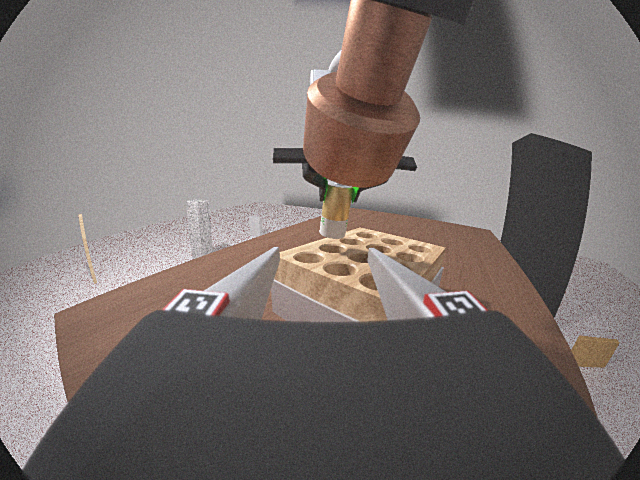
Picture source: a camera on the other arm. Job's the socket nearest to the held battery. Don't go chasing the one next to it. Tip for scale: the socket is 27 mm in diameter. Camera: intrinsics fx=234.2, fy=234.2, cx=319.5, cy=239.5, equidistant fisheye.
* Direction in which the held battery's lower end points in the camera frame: [-0.11, 0.89, 0.44]
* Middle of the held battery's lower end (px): (332, 233)
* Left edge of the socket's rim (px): (320, 247)
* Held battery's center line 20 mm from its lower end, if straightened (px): (333, 213)
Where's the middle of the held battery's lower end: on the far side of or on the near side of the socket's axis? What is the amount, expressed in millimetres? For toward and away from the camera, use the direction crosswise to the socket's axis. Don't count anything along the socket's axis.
Unclear from this view: probably between 9.0 mm to the near side and 4.0 mm to the far side. A closer look or another angle would help.
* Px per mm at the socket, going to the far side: 0.3
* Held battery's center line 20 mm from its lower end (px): (335, 214)
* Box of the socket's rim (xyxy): [320, 244, 346, 252]
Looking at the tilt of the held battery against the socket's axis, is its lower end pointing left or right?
Left
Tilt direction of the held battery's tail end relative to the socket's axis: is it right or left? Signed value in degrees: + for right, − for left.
5.1
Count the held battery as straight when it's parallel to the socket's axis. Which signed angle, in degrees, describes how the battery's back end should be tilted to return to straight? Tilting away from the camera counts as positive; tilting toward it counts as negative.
+8.6°
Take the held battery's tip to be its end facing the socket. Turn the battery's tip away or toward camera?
toward
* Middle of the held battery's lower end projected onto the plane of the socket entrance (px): (331, 248)
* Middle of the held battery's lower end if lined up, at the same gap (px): (333, 232)
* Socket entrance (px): (333, 248)
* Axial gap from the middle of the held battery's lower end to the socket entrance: 16.4 mm
